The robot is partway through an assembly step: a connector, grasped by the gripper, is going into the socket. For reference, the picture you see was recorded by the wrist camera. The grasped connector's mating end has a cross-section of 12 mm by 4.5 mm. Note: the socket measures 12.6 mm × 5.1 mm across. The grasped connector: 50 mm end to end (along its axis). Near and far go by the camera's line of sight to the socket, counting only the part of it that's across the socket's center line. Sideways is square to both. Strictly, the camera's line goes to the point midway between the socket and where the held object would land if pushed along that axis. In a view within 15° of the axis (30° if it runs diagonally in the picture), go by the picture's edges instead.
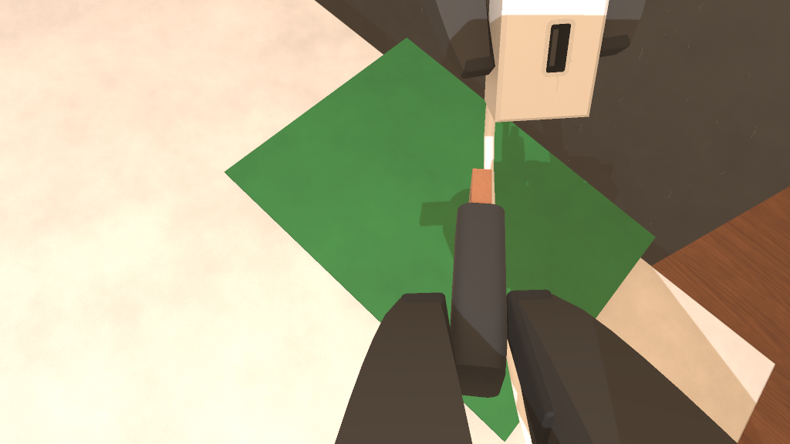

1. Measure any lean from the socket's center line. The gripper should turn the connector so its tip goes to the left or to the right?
So the tip goes to the left.
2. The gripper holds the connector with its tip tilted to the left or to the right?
The tip is tilted to the right.
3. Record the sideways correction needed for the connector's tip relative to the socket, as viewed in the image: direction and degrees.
Left, 16.3°
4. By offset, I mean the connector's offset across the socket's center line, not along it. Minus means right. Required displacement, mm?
-33.0 mm
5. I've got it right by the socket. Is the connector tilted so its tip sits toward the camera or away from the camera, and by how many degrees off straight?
Tip toward the camera, 9.2°
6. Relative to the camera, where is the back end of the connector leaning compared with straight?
Away from the camera
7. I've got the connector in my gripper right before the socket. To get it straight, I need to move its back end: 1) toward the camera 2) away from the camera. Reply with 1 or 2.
1
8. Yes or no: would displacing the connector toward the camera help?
Yes
